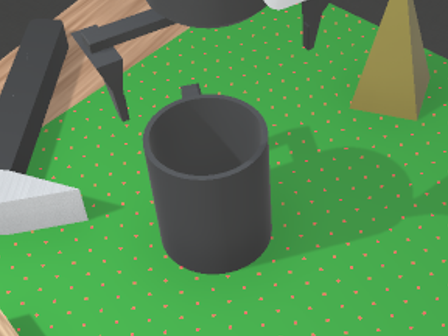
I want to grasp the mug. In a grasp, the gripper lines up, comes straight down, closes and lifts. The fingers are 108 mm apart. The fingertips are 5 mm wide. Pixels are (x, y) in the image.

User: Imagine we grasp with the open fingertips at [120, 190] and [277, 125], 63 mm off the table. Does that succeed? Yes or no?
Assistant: Yes
